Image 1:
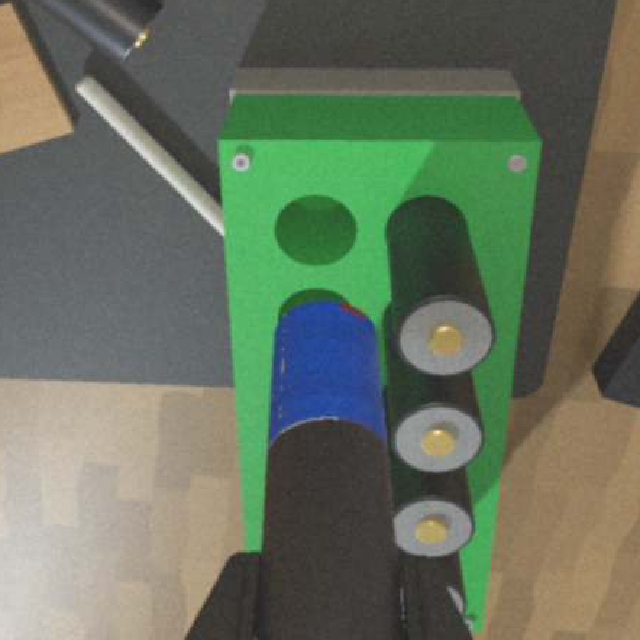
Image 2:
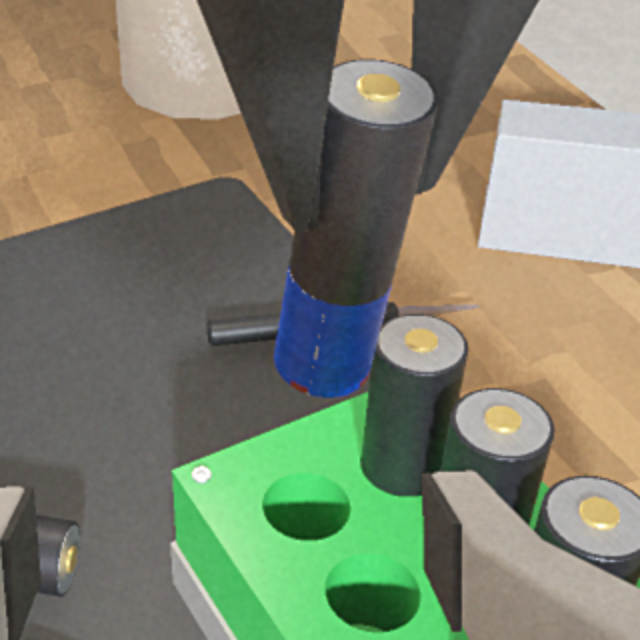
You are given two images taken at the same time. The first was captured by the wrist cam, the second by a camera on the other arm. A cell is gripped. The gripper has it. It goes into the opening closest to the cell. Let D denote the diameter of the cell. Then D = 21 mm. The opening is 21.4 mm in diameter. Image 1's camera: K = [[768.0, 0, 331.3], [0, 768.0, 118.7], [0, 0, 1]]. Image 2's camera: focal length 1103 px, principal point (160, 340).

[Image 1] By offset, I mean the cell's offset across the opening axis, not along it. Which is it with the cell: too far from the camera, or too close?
Too close to the camera, 2.6 mm.
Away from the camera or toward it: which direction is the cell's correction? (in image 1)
Away from the camera.
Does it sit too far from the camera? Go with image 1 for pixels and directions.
No.
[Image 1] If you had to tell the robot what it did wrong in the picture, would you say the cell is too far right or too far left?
I'd say it's too far right.
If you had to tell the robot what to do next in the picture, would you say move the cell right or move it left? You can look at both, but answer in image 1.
I'd say move it left.
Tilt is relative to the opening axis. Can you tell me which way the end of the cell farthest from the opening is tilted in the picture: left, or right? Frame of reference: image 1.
Right
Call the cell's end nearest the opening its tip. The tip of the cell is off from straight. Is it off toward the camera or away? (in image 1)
toward
